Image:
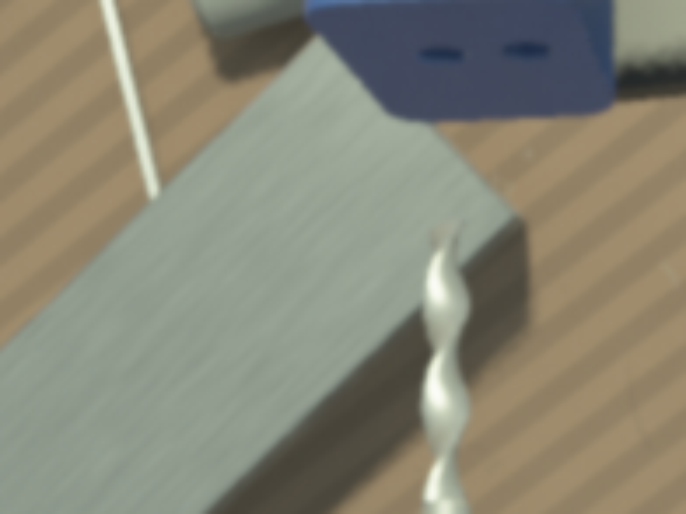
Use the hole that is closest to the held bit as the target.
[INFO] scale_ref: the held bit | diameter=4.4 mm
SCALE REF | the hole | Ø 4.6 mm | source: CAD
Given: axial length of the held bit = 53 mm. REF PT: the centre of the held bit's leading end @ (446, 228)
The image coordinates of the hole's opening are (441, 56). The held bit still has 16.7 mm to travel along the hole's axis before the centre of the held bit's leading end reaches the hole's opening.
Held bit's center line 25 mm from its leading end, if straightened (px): (442, 489)

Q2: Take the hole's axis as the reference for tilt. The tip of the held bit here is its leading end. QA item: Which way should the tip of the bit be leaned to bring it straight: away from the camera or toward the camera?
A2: The tip should be leaned 21° toward the camera.
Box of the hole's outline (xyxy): [417, 48, 464, 63]
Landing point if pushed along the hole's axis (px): (449, 59)
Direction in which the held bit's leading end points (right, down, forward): [0.00, -0.87, 0.50]
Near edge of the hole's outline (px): (441, 48)

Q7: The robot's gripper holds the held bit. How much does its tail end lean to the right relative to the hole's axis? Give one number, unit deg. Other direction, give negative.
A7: 1

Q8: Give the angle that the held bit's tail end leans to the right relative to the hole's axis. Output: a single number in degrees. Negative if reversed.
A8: 1
